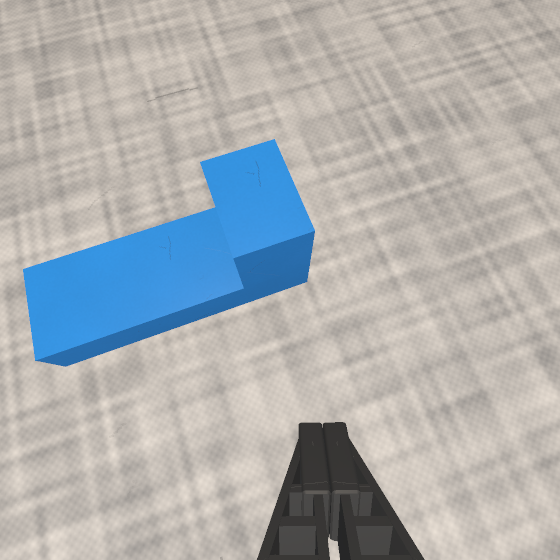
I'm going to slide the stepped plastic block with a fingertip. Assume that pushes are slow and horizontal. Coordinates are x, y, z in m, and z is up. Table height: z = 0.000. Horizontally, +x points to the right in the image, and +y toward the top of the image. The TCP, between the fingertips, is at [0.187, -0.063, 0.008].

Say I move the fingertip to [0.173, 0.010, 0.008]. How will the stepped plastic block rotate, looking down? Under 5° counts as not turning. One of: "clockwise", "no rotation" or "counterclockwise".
counterclockwise
